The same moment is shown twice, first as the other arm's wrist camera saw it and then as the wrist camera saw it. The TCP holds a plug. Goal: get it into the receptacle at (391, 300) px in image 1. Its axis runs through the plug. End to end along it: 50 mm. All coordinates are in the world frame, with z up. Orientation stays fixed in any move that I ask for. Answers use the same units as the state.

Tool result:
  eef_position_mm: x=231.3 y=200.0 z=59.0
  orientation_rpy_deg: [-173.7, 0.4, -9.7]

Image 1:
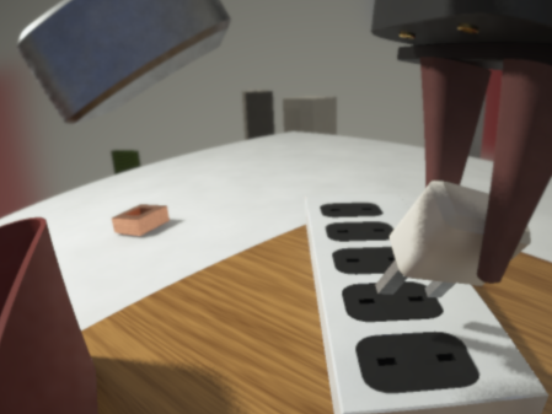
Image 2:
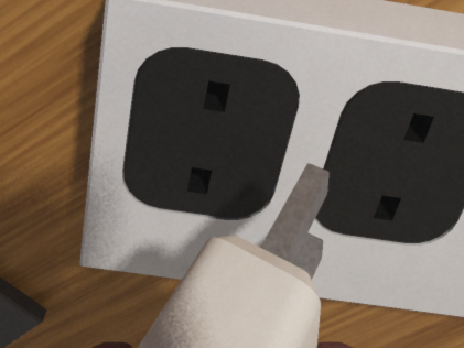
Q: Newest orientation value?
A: [-173.7, 0.4, -9.7]

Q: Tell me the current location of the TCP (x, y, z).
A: x=231.3 y=200.0 z=59.0
